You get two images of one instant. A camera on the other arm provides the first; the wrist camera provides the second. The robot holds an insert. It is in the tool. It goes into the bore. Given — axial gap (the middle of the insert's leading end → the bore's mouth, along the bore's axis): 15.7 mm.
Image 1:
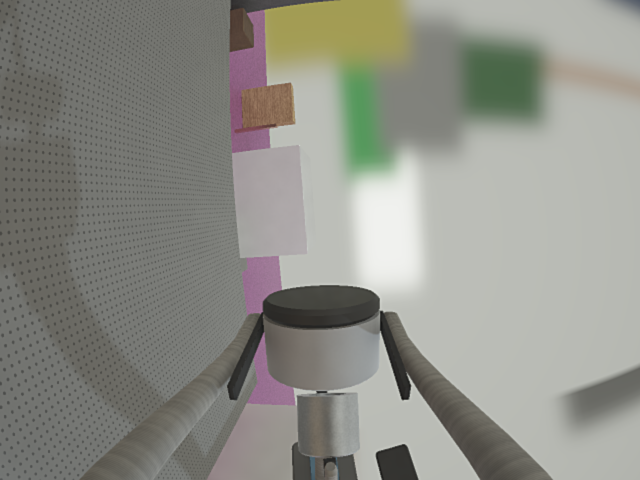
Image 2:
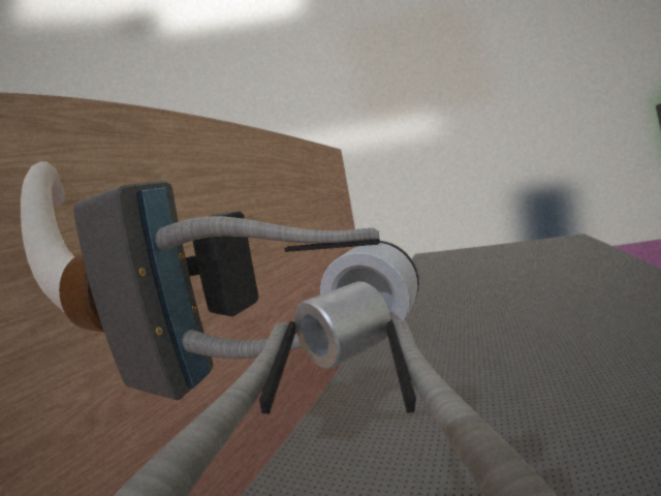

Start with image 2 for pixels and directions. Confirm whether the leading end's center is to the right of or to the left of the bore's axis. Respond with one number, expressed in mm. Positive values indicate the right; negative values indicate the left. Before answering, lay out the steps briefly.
Leading end at (366, 313), bore at (362, 298)
Gap along the axis ≈ 15.7 mm
Pushed straight in, it lands at (379, 296)
Its miss has a component of 16.7 px to the right
Scale that way ≈ 2.49 px/mm
Offset = 16.7 / 2.49 = 6.7 mm
=> 6.7
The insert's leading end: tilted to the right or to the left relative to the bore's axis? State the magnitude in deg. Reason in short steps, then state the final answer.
Leading end at (366, 313)
20 mm back along its center line: (319, 333)
If it were straight, that would be at (343, 340)
The difference has a component of 28.1 px to the left
At about 3.15 px/mm, that's 28.1 / 3.15 = 8.9 mm
Its rear end leans asin(8.9 / 20) = 26° that way, so its leading end points to the right
=> 26° right
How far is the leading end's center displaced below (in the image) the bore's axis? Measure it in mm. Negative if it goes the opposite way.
-1.8
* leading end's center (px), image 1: (327, 394)
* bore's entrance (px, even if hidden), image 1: (323, 364)
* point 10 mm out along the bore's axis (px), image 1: (324, 390)
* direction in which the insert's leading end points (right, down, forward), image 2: [0.77, -0.20, 0.60]
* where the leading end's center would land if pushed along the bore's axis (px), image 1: (326, 356)
